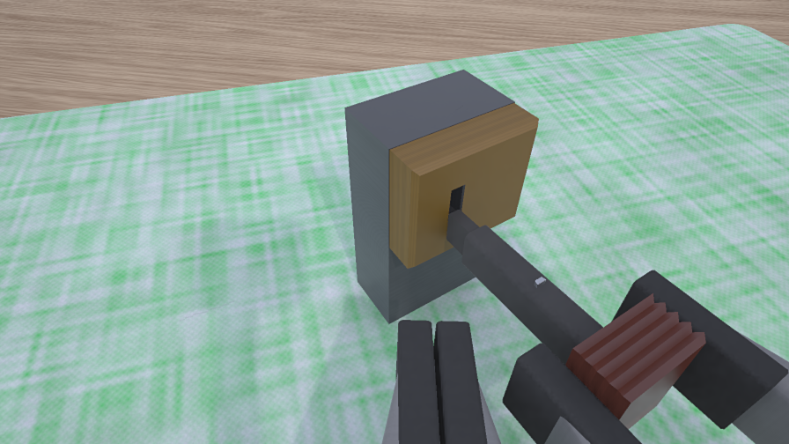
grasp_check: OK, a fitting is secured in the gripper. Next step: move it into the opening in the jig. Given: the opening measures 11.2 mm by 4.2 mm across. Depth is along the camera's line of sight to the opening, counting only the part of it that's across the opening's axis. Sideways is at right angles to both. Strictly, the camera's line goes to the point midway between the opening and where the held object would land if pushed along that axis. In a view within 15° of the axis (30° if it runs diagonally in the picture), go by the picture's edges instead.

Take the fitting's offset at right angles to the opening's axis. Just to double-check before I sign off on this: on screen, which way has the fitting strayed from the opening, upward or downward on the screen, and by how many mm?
Downward, 5 mm
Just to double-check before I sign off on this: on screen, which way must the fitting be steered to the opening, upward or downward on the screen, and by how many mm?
Upward, 5 mm
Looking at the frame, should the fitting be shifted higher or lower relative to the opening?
Higher
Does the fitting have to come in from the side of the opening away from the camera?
Yes
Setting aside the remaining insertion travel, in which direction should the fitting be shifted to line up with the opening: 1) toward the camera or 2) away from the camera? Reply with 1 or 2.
1
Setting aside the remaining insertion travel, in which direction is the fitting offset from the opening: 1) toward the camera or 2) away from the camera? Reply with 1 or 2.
2
